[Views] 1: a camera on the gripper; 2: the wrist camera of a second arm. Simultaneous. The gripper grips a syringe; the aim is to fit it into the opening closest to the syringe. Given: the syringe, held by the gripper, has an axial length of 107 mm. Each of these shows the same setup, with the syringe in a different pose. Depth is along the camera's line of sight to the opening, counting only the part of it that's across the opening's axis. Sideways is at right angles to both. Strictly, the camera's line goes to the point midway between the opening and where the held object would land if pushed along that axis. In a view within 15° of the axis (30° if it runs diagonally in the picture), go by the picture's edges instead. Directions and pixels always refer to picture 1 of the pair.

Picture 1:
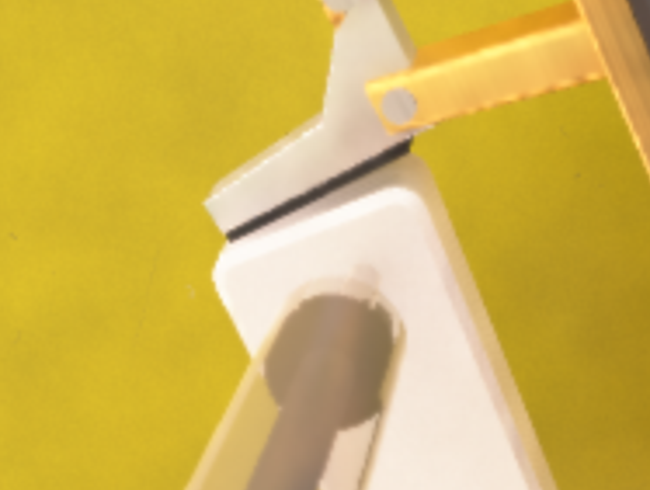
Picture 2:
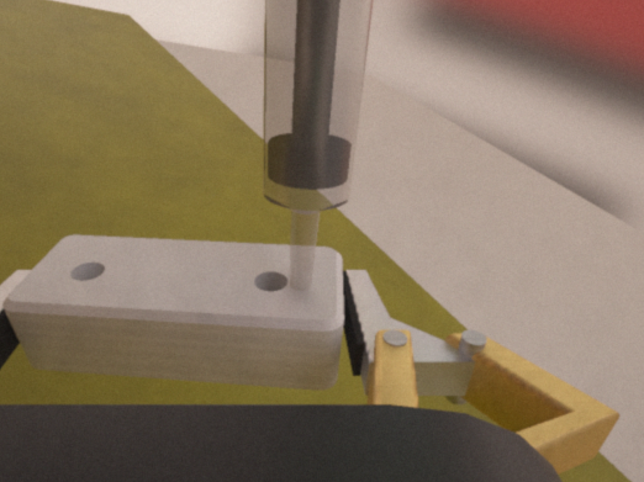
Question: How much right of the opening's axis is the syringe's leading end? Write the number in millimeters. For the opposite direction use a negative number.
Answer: -1.4

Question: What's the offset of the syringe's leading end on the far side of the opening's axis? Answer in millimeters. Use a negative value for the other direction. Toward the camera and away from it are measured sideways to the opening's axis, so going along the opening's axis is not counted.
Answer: -7.2

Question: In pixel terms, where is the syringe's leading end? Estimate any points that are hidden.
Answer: (364,278)

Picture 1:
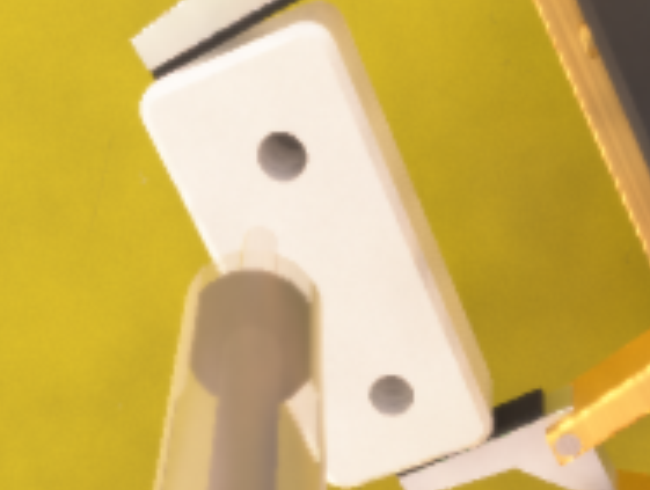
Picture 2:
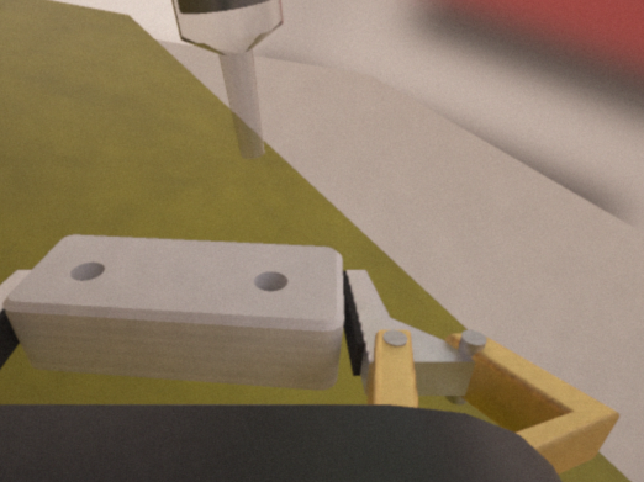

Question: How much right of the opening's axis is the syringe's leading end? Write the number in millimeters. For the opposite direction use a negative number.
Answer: +1.8

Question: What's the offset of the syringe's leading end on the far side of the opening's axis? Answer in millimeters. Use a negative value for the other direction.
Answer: +2.7

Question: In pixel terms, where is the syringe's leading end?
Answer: (260,241)

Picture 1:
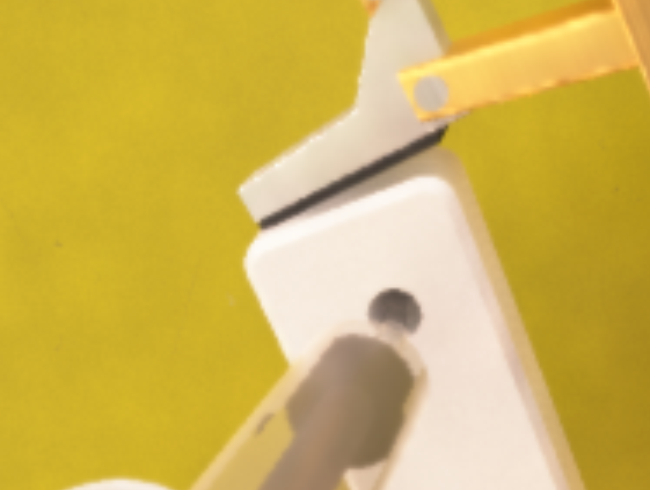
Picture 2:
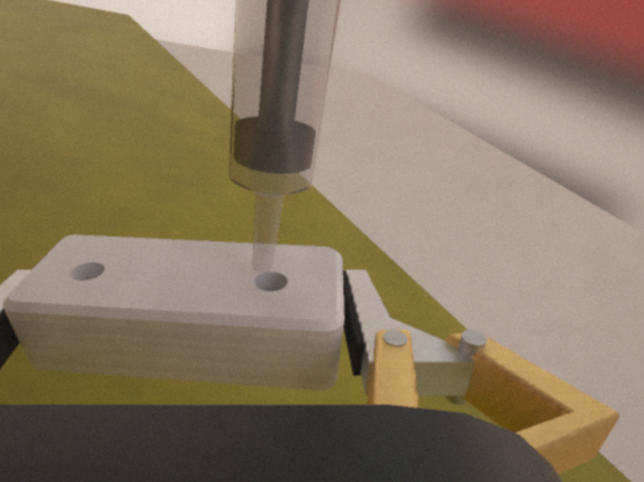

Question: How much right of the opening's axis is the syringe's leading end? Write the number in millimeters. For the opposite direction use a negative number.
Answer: +0.6

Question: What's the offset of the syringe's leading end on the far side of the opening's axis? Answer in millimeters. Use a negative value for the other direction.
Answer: +2.0

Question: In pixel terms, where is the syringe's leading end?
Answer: (392,337)

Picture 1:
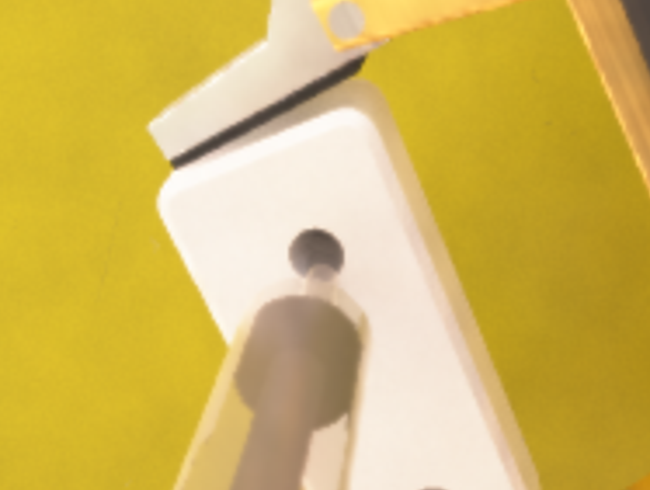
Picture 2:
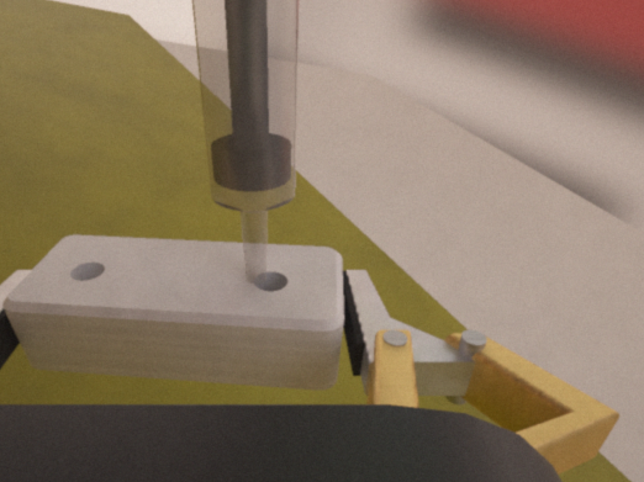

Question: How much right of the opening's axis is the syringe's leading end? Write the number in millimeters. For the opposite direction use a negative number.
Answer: +1.6

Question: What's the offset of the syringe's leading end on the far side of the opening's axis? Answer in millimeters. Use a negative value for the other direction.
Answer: +3.0

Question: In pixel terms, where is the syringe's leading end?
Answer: (322,280)

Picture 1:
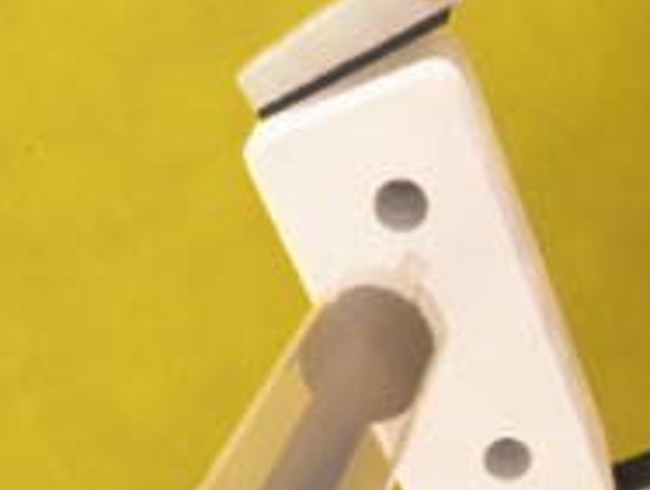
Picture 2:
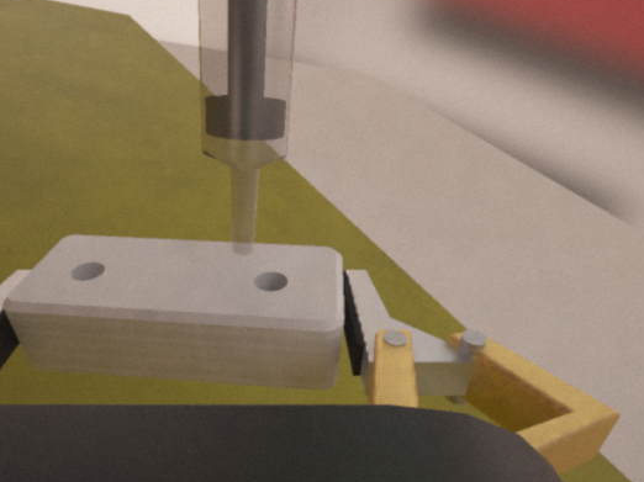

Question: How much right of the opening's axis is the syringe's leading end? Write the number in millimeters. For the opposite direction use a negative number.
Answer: +2.6

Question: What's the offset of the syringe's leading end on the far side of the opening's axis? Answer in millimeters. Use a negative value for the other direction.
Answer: +5.4

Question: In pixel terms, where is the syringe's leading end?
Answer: (412,266)

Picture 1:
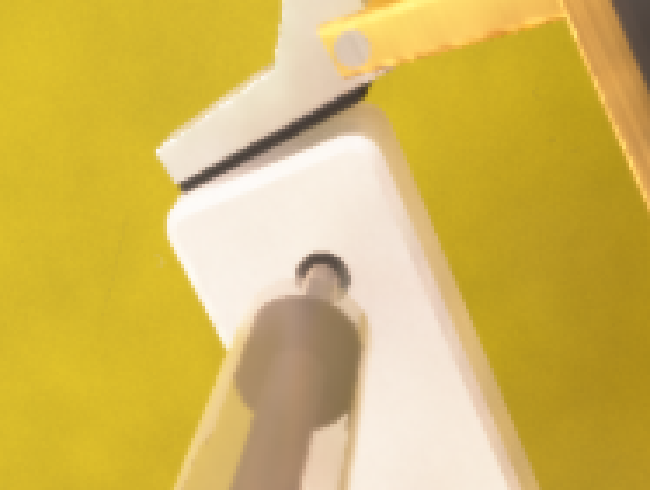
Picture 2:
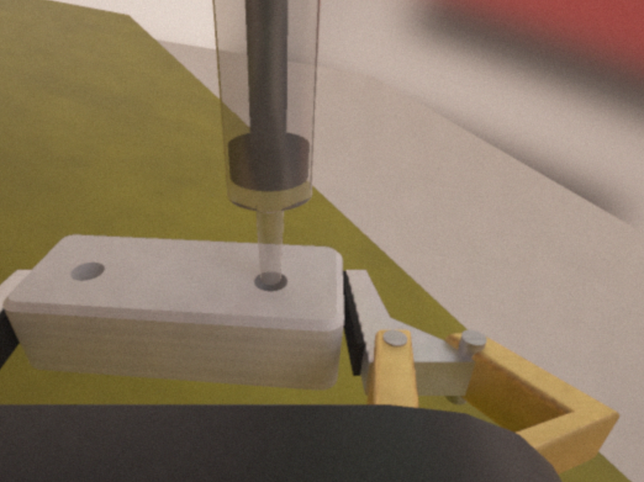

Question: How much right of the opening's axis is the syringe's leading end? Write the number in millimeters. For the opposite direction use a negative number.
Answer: 0.0

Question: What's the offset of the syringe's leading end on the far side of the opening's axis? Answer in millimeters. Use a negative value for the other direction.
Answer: 0.0

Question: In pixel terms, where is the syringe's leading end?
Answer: (322,280)
